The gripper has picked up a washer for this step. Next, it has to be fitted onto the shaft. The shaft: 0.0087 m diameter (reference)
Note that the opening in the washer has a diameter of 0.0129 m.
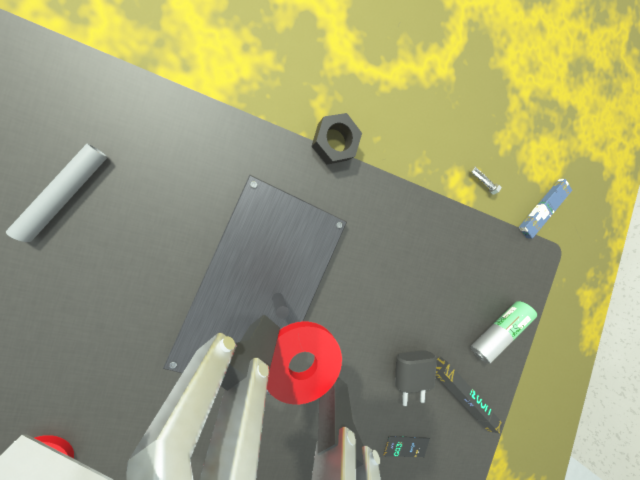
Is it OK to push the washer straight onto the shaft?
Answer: Yes. It's lined up and straight, so push it straight on.
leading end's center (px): (300, 358)
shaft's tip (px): (282, 312)
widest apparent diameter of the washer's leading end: 80 px
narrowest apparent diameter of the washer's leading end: 69 px
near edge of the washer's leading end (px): (289, 324)
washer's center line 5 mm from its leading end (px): (302, 364)
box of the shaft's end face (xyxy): [275, 306, 288, 318]
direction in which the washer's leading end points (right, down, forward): [-0.26, -0.10, 0.96]
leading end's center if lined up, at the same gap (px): (298, 359)
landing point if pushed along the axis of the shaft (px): (284, 312)
